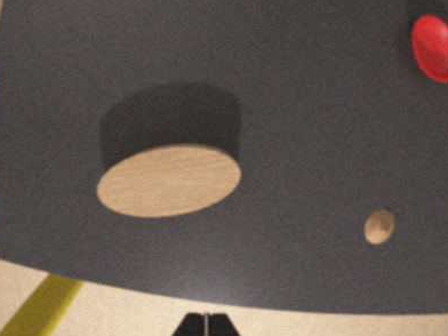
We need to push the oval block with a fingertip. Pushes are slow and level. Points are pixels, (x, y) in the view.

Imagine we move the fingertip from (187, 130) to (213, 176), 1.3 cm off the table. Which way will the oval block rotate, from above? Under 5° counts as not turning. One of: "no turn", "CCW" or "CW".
CW
